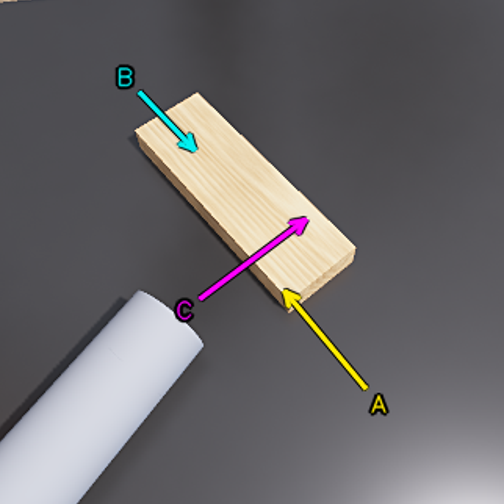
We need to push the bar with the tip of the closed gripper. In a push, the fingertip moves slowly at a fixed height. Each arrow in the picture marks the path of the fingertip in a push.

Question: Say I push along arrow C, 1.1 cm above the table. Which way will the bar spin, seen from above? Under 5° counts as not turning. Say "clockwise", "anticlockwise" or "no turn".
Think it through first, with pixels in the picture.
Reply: The push goes from (200, 298) to (304, 220).
In the picture, it goes mostly right.
The center of mass is at (239, 193).
The push's line passes below the center of mass.
Pushing right, below the center of mass, turns it counterclockwise.
Answer: anticlockwise
